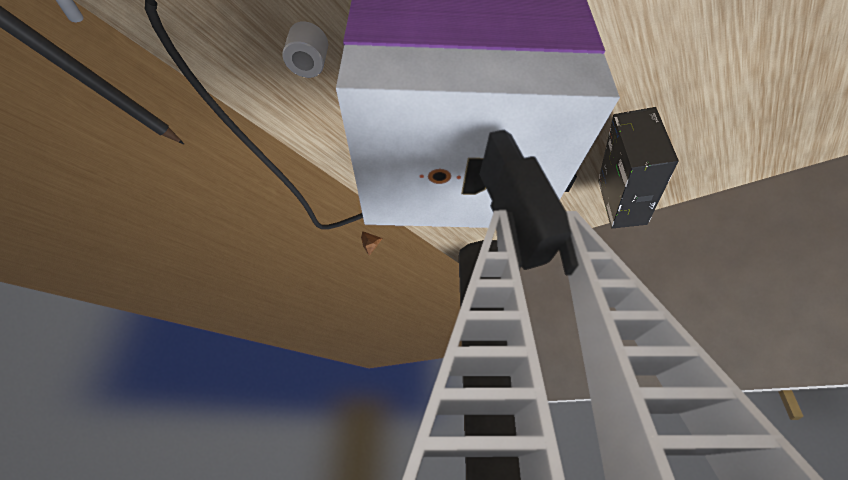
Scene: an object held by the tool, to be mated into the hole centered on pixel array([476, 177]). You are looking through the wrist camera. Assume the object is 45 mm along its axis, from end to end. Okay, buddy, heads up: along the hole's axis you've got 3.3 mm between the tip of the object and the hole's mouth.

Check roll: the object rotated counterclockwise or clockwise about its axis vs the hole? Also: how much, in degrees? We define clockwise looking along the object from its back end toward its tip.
1° counterclockwise
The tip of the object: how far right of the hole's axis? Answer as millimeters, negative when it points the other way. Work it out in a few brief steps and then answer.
Tip at (495, 151), hole at (476, 177)
Gap along the axis ≈ 3.3 mm
Pushed straight in, it lands at (494, 145)
Its miss has a component of 20.7 px right
Scale that way ≈ 2.48 px/mm
Offset = 20.7 / 2.48 = 8.3 mm
Final answer: 8.3
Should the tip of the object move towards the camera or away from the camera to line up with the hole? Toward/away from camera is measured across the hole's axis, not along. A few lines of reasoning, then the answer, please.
Tip at (495, 151), hole at (476, 177)
Gap along the axis ≈ 3.3 mm
Pushed straight in, it lands at (494, 145)
Its miss has a component of 29.7 px towards the camera
Scale that way ≈ 1.62 px/mm
Offset = 29.7 / 1.62 = 18.3 mm
Final answer: away
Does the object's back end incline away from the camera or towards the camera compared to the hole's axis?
away
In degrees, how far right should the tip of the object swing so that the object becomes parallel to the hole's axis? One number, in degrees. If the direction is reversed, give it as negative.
17
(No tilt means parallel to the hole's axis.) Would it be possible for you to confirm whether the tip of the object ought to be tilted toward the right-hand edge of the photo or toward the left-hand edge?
It ought to be tilted toward the right-hand edge.
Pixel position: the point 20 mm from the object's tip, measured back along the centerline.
(516, 193)
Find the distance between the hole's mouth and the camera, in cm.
16.5 cm
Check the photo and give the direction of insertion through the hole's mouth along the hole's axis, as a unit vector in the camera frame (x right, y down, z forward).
[0.02, -0.87, 0.49]
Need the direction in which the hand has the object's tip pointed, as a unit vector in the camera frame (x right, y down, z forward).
[-0.29, -0.85, 0.45]
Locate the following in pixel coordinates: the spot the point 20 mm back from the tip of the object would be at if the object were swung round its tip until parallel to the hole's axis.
(499, 194)
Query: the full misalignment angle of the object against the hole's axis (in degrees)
18
